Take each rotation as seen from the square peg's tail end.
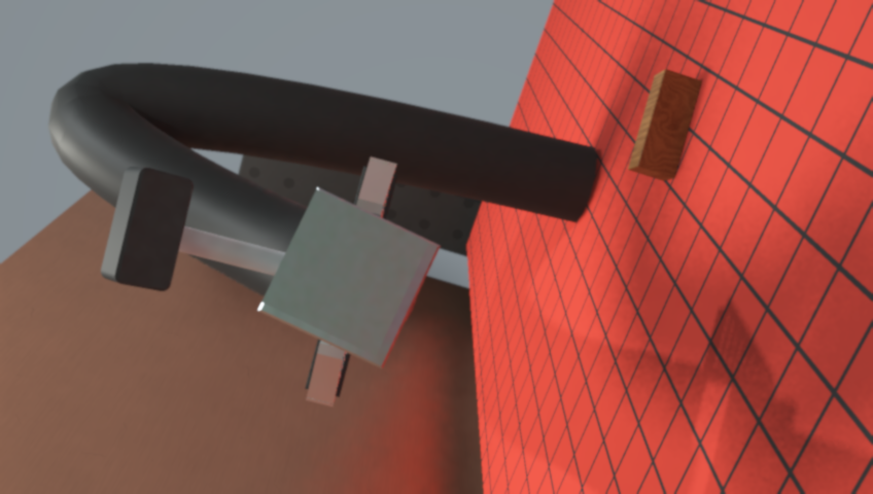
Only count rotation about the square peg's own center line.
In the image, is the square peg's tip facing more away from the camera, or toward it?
Toward
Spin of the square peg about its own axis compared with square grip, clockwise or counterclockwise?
Counterclockwise
